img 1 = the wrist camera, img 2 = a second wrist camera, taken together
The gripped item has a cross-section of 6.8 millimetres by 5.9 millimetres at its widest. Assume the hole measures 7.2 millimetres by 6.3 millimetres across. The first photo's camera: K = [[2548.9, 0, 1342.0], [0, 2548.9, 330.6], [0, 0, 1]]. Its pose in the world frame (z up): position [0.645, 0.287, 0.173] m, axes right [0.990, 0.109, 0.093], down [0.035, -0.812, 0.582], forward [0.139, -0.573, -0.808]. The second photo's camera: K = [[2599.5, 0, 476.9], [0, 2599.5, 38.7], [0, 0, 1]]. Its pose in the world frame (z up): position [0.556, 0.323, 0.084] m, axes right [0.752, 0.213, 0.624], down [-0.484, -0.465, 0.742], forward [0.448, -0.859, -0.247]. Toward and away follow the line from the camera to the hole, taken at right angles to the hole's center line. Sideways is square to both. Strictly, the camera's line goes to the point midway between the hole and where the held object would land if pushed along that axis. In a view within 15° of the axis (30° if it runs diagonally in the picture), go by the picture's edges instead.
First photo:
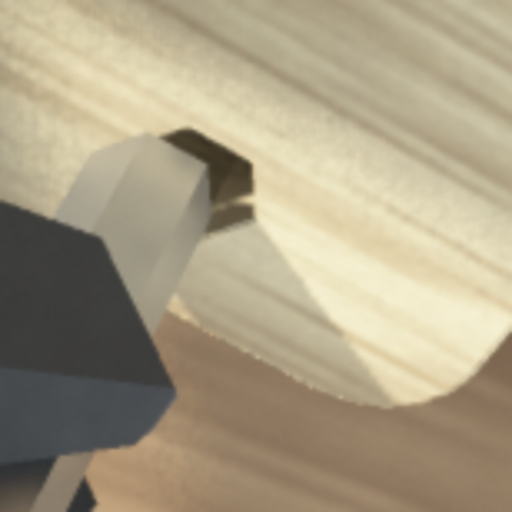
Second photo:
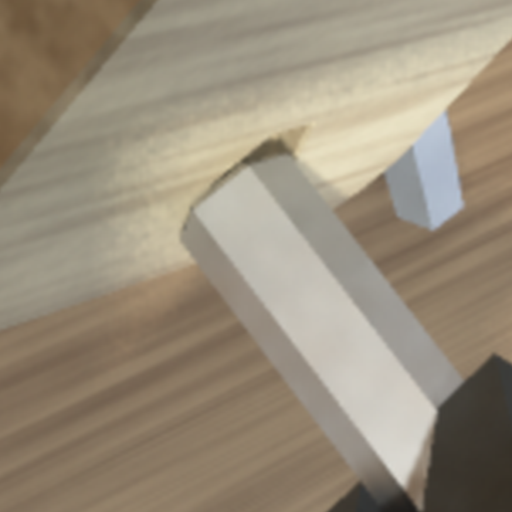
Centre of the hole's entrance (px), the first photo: (192, 185)
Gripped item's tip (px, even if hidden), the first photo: (154, 180)
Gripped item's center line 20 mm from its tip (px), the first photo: (31, 408)
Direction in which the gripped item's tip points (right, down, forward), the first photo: [-0.08, -0.60, 0.80]
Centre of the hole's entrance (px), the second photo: (255, 171)
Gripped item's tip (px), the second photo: (229, 190)
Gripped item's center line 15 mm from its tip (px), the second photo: (413, 432)
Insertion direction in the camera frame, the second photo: [-0.62, -0.74, 0.25]
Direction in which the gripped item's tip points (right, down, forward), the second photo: [-0.61, -0.76, 0.24]
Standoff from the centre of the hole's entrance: 0 mm
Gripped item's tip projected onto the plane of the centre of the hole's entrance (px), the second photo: (226, 187)
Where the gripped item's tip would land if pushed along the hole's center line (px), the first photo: (155, 178)
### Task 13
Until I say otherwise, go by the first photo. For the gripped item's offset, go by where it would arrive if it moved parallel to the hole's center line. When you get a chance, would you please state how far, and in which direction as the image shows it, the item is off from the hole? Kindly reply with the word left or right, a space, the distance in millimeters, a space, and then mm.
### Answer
left 2 mm
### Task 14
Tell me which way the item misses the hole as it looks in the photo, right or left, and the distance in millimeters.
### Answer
Left, 2 millimeters
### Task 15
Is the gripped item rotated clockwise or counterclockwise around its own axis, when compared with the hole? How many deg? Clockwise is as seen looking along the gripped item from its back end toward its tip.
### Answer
Counterclockwise, 1°
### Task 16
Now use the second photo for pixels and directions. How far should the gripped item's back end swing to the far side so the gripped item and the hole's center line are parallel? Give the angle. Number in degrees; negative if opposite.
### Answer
-1
